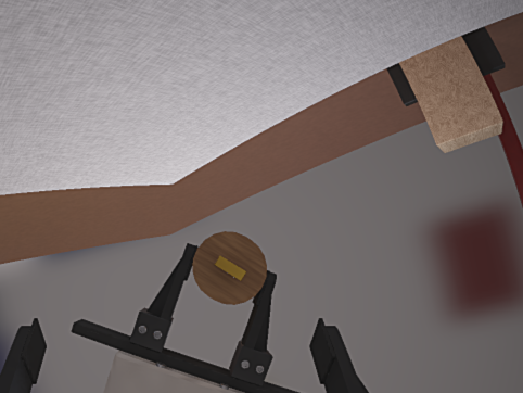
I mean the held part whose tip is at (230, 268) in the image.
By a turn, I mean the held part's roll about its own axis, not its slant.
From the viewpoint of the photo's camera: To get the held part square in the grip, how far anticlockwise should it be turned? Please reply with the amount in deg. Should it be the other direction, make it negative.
+12
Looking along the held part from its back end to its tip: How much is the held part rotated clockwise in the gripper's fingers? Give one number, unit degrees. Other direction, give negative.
-12
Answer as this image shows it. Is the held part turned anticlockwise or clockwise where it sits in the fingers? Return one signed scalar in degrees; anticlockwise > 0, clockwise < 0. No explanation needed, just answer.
-12
